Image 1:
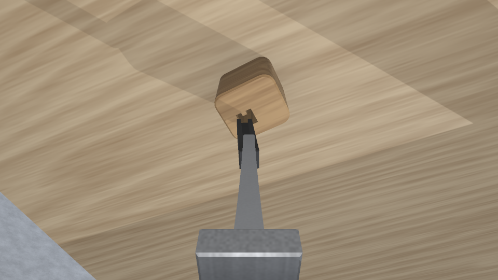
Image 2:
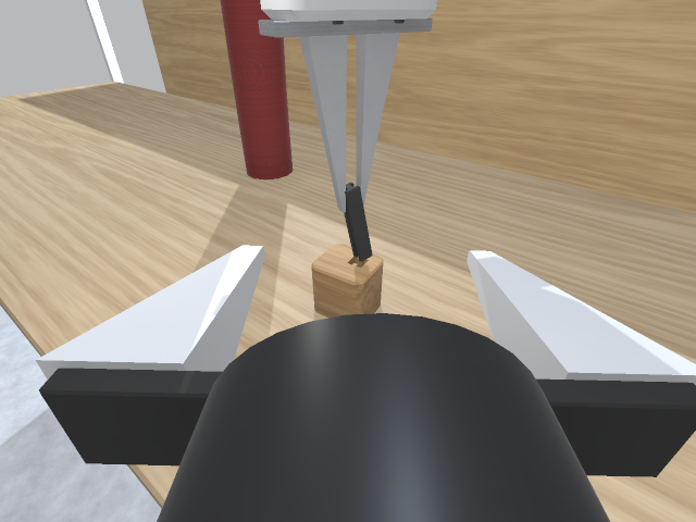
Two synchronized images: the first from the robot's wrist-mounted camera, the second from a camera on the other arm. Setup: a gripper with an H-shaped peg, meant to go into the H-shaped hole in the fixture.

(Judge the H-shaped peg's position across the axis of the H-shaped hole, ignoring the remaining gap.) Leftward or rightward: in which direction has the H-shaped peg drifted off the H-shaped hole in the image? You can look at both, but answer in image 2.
Rightward
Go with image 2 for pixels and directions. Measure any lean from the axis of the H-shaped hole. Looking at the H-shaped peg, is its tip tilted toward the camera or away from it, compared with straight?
away
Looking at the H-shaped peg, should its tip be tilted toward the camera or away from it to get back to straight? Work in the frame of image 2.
toward
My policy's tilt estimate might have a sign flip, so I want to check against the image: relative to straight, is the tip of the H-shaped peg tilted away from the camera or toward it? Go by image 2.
The tip is tilted away from the camera.
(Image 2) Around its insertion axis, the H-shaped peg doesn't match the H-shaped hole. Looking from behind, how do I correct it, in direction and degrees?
Counter-clockwise by 27°
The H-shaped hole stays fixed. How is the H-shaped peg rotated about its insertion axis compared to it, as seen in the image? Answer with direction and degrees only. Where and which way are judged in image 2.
clockwise 27 degrees
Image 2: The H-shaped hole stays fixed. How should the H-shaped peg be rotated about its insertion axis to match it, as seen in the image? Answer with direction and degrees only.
counterclockwise 27 degrees
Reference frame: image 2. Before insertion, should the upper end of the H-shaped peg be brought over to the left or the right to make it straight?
right
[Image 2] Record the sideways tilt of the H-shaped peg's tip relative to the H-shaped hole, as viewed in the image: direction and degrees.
Right, 11°
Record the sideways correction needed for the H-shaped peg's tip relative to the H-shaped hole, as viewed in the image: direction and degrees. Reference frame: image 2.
Left, 11°
